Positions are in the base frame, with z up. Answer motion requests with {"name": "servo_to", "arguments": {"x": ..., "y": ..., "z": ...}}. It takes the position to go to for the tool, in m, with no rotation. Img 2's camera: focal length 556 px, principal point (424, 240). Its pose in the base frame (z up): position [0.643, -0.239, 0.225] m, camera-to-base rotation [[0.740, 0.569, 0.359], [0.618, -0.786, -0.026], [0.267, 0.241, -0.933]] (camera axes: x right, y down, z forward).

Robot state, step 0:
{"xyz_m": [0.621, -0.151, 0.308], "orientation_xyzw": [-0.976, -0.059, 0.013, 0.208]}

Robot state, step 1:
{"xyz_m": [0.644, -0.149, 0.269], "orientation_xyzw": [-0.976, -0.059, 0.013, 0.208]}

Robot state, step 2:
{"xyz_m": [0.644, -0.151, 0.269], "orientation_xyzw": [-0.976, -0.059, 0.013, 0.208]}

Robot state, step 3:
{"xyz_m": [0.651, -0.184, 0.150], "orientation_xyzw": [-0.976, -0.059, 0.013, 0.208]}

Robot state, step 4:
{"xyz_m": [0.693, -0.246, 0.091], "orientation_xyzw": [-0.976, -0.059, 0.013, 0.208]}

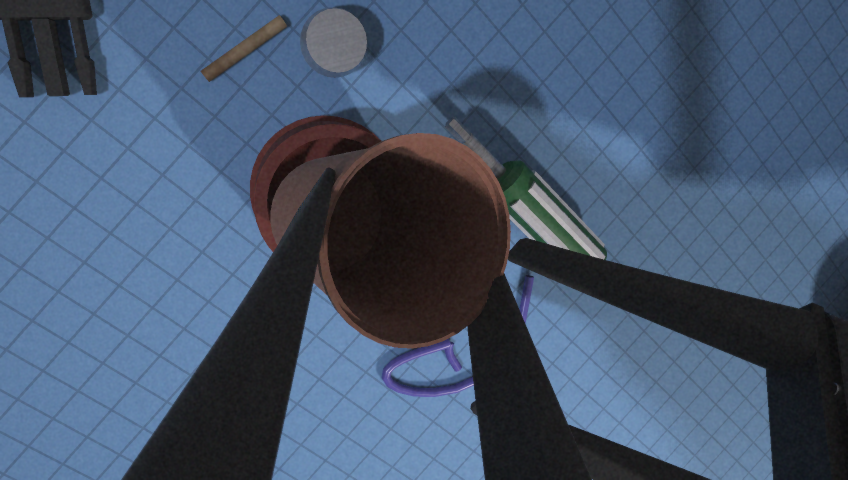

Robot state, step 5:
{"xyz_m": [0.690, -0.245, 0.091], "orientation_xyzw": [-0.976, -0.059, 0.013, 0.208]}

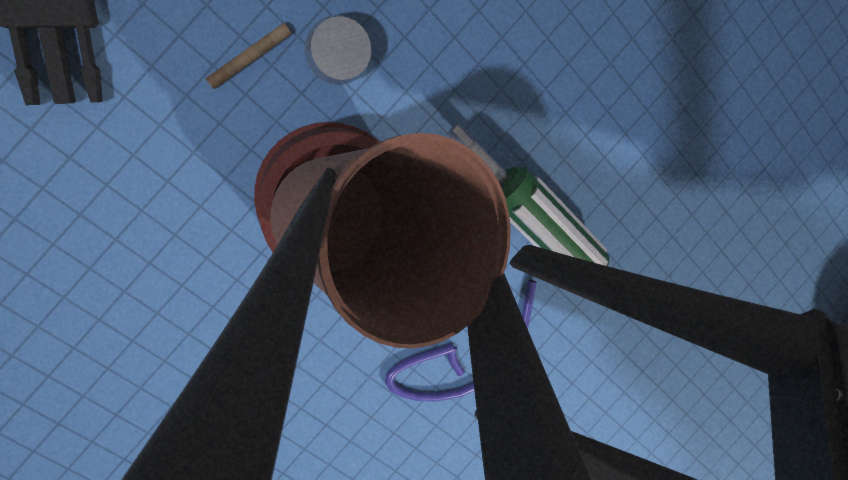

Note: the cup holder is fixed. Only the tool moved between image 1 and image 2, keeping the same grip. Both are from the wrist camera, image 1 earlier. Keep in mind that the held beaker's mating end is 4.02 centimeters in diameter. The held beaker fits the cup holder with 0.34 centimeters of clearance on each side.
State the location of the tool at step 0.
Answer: [0.621, -0.151, 0.308]

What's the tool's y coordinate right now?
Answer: -0.245 m
